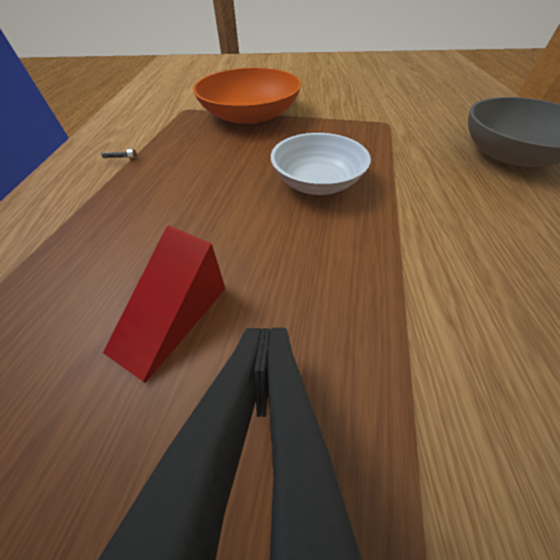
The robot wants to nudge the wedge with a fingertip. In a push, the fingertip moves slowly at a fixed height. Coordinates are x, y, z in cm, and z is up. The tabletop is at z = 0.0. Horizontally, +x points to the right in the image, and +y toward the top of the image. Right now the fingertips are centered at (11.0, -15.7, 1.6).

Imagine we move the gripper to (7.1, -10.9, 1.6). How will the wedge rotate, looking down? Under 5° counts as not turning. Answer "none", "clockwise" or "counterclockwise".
counterclockwise

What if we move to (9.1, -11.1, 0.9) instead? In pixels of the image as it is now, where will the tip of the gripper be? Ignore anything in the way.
(240, 285)

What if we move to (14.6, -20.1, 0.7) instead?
(343, 447)

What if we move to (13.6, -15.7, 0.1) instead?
(312, 357)
